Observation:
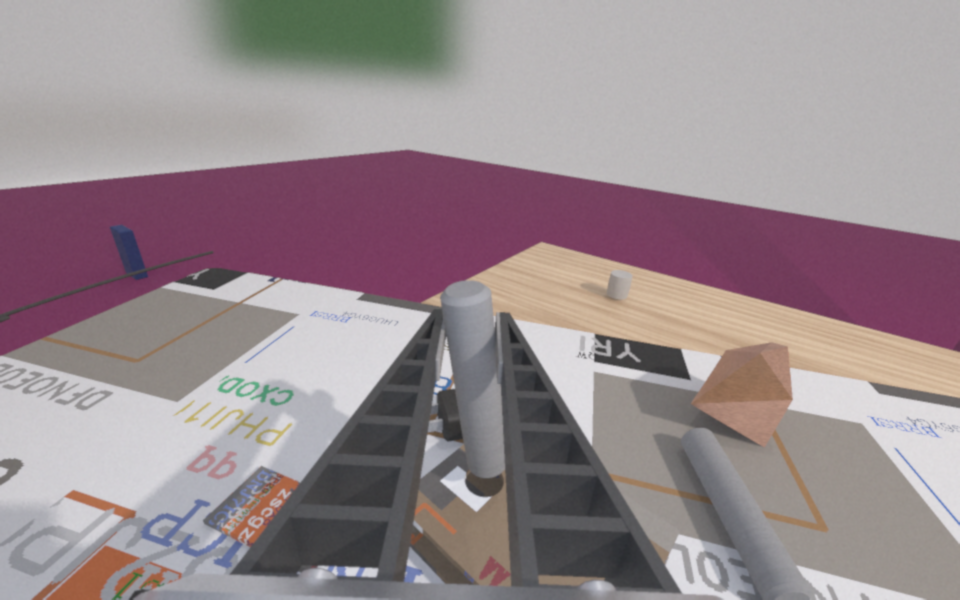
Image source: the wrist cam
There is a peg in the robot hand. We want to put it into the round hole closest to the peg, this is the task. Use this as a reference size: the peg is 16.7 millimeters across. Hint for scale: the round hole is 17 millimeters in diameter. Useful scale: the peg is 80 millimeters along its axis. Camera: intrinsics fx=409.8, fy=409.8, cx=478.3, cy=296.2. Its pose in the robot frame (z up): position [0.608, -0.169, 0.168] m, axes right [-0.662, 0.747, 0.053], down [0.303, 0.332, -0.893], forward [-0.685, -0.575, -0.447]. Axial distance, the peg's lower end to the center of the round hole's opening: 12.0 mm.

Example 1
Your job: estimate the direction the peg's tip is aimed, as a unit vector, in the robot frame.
[-0.10, 0.12, -0.99]
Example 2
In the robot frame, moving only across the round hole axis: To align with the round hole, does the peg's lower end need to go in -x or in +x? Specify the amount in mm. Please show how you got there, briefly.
Move right ≈ -1.0 mm, along [-0.59, 0.80, 0.00]
Move away from the camera ≈ 2.1 mm, along [-0.80, -0.59, 0.00]
x: -1.0 × -0.59 + 2.1 × -0.8 = -1.1 mm
Final answer: -x, 1.1 mm
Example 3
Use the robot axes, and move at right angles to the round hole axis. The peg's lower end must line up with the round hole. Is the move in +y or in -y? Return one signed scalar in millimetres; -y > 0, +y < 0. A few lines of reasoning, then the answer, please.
Move right ≈ -1.0 mm, along [-0.59, 0.80, 0.00]
Move away from the camera ≈ 2.1 mm, along [-0.80, -0.59, 0.00]
y: -1.0 × 0.8 + 2.1 × -0.59 = -2.0 mm
Final answer: 2.0
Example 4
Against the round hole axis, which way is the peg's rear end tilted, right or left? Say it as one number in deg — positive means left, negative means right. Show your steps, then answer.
Tip at (488, 464)
50 mm back along its center line: (474, 364)
If it were straight, that would be at (496, 364)
The difference has a component of 21.9 px left
At about 2.82 px/mm, that's 21.9 / 2.82 = 7.8 mm
Its rear end leans asin(7.8 / 50) = 9° that way, so its tip points right
Final answer: 9
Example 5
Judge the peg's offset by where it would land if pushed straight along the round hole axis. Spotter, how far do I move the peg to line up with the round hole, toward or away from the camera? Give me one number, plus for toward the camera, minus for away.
-2.1 mm
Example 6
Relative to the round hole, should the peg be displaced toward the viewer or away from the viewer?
Away from the viewer
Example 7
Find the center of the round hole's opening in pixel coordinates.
(484, 479)
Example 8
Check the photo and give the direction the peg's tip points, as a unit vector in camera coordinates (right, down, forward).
[0.10, 0.89, 0.44]
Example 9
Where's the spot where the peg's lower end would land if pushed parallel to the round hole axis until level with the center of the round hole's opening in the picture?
(486, 484)
